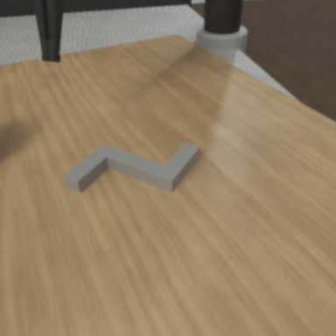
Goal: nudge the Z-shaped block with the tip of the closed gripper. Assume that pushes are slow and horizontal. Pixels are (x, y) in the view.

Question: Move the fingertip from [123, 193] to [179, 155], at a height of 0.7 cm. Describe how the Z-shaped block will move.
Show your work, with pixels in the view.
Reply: In the view, it goes mostly right.
The center of mass is at [135, 166].
The push's line passes below the center of mass.
Pushing right, below the center of mass, turns it counterclockwise.
Answer: It slides, and turns counterclockwise by about 35° (seen from above).
